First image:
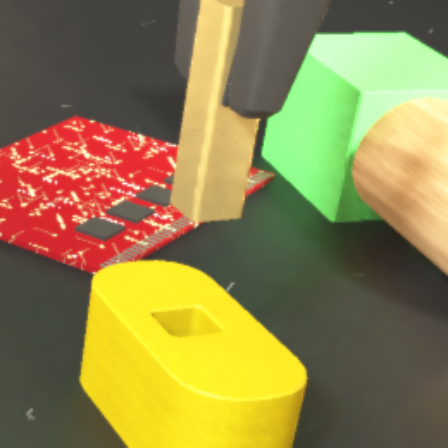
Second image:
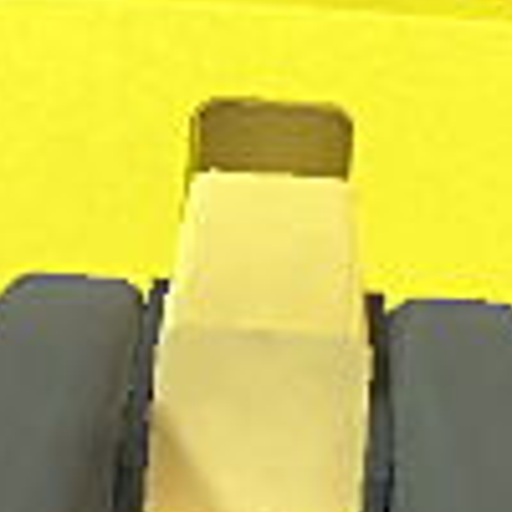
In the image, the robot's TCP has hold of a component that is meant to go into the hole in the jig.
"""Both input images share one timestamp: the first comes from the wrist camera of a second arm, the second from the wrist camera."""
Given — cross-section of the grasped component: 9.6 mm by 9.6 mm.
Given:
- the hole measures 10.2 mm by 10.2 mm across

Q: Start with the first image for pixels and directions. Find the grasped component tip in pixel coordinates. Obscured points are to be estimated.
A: (205, 209)

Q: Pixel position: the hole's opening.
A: (187, 320)

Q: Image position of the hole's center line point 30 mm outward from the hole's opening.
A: (213, 166)

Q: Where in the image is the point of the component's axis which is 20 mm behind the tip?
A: (223, 98)

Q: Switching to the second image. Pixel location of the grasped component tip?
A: (269, 257)

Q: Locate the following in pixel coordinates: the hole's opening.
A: (271, 184)

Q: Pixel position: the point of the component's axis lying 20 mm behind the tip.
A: (263, 343)

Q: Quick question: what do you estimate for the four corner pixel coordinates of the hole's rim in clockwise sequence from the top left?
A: (198, 101), (356, 111), (345, 267), (186, 257)

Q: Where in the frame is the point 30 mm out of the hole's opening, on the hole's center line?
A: (263, 289)

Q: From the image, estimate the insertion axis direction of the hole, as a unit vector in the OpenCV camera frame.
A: [-0.05, -0.03, 1.00]

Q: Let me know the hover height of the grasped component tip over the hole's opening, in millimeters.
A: 22

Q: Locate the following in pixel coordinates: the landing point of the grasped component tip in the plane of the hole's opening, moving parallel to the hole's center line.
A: (274, 183)

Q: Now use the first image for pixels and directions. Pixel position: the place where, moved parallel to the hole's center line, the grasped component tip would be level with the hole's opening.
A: (186, 319)

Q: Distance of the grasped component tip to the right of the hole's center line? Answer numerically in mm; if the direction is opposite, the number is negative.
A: 0

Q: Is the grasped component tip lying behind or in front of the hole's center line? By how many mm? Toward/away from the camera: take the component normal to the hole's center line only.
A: 0 mm

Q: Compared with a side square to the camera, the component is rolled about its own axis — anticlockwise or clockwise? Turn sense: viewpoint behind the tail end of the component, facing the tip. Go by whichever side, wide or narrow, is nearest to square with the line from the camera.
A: Anticlockwise

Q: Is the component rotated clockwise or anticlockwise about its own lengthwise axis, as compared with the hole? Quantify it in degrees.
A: 0 deg
